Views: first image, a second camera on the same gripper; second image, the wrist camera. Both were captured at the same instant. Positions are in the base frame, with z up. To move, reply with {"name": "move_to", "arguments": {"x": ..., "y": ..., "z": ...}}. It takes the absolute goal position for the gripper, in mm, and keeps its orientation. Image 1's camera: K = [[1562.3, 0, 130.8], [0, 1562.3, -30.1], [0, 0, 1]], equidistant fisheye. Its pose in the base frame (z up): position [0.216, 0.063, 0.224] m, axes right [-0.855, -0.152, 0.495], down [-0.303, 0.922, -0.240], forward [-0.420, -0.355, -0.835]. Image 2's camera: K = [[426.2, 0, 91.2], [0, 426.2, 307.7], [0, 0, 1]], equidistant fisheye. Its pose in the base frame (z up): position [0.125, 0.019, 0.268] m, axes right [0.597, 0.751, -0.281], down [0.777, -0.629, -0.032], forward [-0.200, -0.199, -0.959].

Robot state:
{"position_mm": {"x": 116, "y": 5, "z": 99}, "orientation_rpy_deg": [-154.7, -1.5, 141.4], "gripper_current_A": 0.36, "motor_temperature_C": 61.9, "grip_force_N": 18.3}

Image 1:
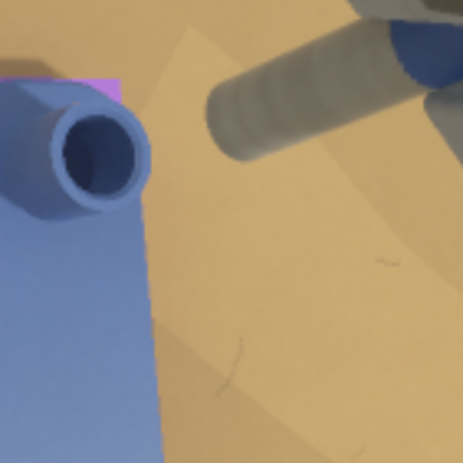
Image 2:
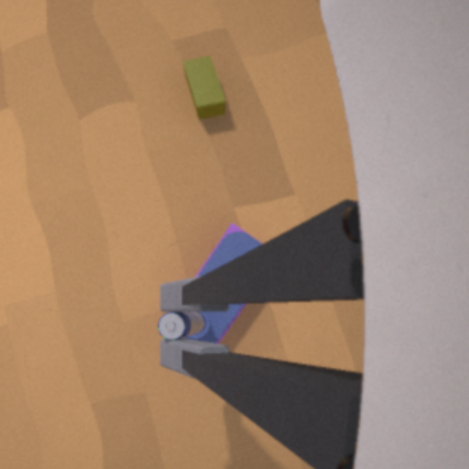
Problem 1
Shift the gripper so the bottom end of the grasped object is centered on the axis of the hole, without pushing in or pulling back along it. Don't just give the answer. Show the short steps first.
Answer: Now at {"x": 116, "y": 5, "z": 99}
Move by {"x": 0, "y": -1, "z": 0}
x: 116 + 0 = 116
y: 5 - 1 = 4
z: 99 + 0 = 99
=> {"name": "move_to", "arguments": {"x": 116, "y": 4, "z": 99}}
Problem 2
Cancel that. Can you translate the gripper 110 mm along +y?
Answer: {"name": "move_to", "arguments": {"x": 116, "y": 115, "z": 99}}
